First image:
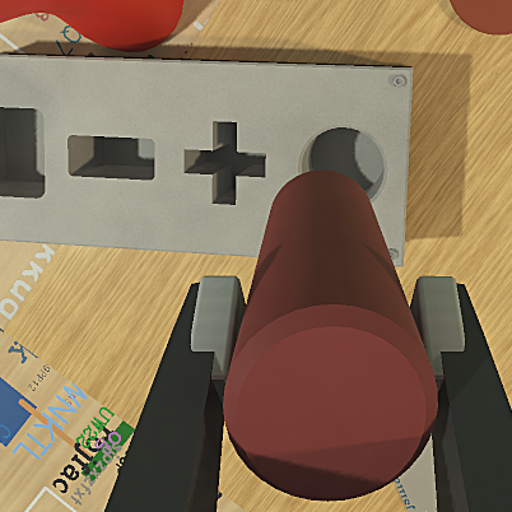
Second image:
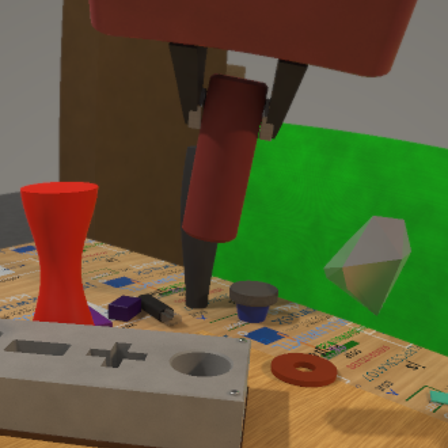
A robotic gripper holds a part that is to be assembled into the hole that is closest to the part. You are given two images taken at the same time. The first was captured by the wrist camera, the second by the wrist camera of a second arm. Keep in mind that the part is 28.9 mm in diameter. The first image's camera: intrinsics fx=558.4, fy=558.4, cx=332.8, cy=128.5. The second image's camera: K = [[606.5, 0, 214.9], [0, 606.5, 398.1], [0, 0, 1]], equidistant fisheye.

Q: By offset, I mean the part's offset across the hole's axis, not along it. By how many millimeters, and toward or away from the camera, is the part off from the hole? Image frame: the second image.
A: 1.0 mm toward the camera.
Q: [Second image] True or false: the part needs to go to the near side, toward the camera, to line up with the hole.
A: False
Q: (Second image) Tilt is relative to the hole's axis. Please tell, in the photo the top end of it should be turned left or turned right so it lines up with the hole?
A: left
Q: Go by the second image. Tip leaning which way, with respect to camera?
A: Away from the camera.
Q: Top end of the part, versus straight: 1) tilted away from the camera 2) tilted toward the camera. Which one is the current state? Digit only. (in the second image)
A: 2
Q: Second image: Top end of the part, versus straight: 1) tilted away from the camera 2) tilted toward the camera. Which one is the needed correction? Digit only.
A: 1
